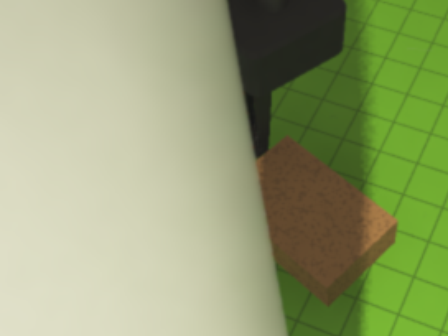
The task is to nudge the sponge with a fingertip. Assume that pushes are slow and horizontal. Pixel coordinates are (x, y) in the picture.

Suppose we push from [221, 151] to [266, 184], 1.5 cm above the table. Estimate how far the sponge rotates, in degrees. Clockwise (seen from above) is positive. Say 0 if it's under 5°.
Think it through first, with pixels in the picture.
In the picture, it goes mostly right.
The center of mass is at [307, 218].
The push's line passes through the center of mass.
Pushing right, through the center of mass, slides it with almost no turn.
Answer: 0
